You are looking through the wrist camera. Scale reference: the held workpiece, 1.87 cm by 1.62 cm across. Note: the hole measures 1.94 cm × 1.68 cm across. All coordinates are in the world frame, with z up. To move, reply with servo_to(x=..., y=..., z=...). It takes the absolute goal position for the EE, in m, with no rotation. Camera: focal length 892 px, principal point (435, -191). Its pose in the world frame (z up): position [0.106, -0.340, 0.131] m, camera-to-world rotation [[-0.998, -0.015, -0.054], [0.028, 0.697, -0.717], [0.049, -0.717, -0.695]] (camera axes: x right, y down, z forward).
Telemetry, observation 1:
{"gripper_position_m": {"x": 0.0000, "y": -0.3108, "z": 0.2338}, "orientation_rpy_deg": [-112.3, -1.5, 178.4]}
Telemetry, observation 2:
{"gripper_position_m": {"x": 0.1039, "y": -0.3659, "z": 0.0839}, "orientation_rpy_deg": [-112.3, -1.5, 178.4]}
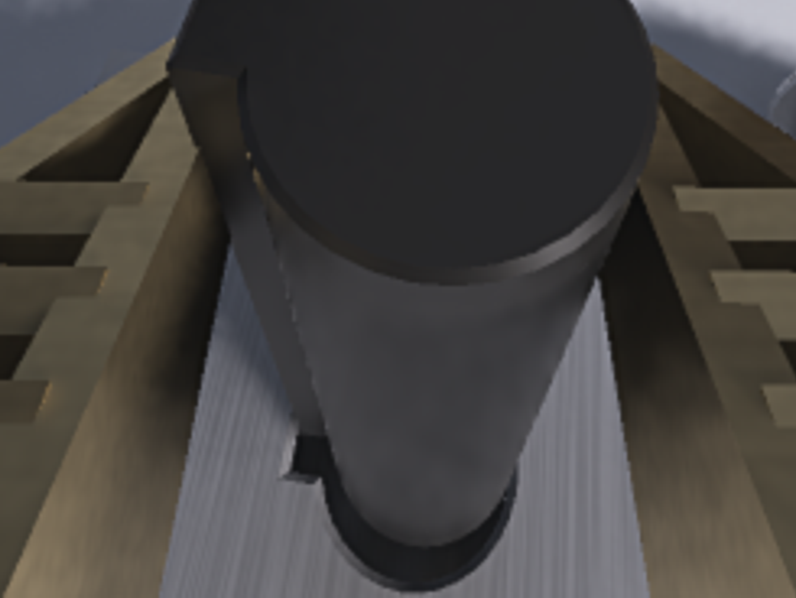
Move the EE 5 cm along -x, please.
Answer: servo_to(x=0.0539, y=-0.3659, z=0.0839)

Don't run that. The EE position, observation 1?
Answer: {"x": 0.0000, "y": -0.3108, "z": 0.2338}

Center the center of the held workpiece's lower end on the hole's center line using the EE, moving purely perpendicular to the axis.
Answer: servo_to(x=0.1046, y=-0.3643, z=0.0839)
